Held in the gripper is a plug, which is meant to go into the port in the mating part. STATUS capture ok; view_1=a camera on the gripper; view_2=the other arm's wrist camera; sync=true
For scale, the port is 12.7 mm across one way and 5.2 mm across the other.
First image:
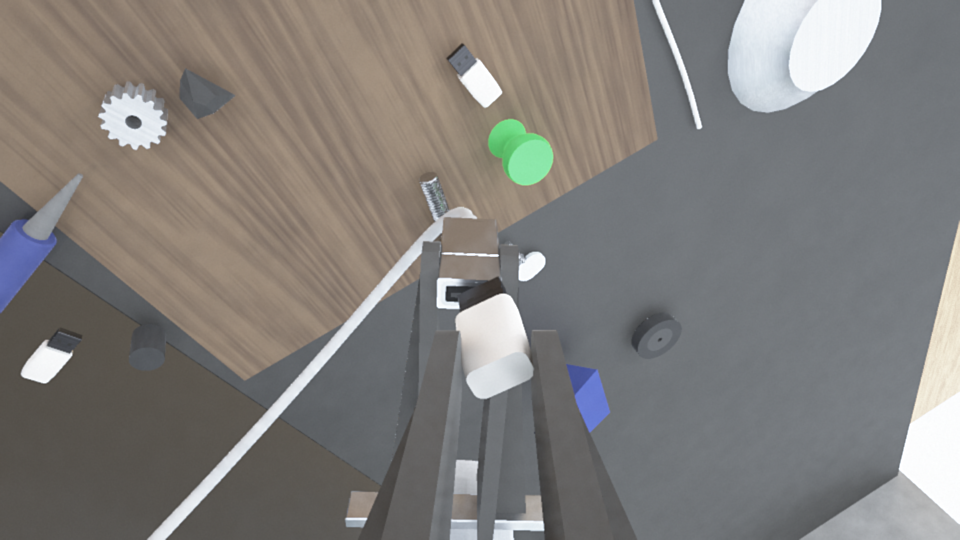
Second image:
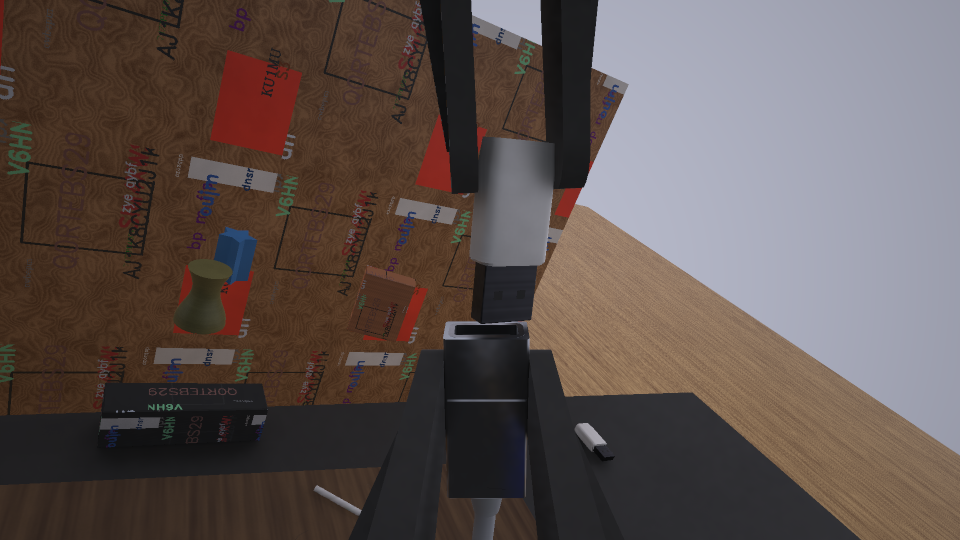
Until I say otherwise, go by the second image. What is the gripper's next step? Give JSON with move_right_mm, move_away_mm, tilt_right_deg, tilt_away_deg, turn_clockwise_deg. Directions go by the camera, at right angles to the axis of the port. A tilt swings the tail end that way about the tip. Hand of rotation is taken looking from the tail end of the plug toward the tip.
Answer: {"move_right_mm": -3.0, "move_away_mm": -2.0, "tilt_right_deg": -5, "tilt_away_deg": -5, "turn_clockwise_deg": 28}
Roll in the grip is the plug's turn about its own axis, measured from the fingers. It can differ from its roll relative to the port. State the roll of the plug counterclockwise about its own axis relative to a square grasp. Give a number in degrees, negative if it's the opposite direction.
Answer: +24.3
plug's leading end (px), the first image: (481, 291)
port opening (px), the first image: (469, 294)
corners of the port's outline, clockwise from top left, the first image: (445, 285), (494, 287), (492, 303), (444, 301)
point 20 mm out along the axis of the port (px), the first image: (469, 341)
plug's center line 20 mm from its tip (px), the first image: (490, 333)
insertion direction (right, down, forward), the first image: [-0.02, -0.53, 0.85]
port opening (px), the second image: (486, 330)
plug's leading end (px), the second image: (501, 319)
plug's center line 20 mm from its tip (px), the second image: (511, 221)
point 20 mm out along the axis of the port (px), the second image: (486, 232)
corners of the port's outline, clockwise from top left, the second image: (455, 325), (517, 325), (518, 335), (454, 335)
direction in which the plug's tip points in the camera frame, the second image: [-0.09, 0.97, 0.22]
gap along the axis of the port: 2 mm
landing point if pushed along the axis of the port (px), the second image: (501, 326)
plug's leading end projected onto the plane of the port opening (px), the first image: (481, 288)
